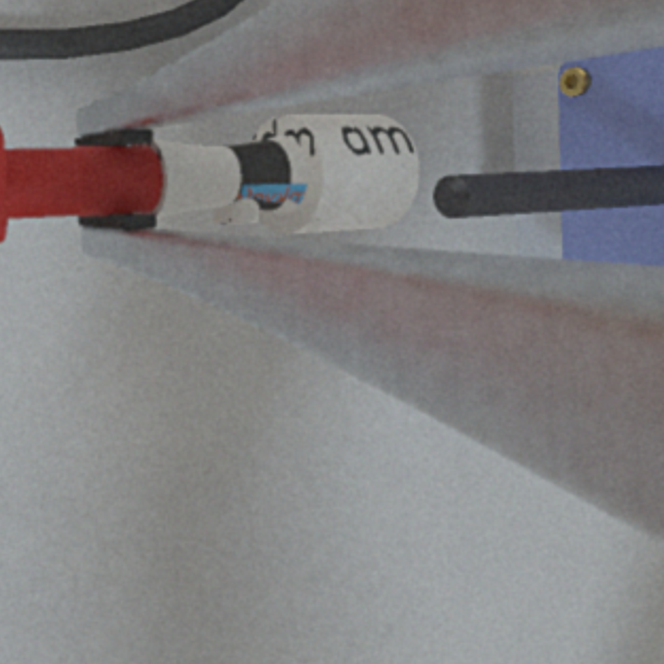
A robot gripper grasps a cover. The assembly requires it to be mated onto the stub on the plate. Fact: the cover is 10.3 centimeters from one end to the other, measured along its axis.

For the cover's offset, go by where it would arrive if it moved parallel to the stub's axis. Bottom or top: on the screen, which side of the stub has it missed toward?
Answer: top

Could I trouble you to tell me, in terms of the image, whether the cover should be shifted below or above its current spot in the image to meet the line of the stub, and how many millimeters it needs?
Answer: Below, 5.0 mm

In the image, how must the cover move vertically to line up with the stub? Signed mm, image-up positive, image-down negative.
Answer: -5.0 mm

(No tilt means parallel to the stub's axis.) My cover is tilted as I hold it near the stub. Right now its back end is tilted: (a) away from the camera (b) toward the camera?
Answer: b

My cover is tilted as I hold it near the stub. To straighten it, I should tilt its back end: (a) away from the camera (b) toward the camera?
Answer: a

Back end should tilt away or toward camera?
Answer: away

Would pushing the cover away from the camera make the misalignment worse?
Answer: Yes

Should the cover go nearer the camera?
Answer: Yes
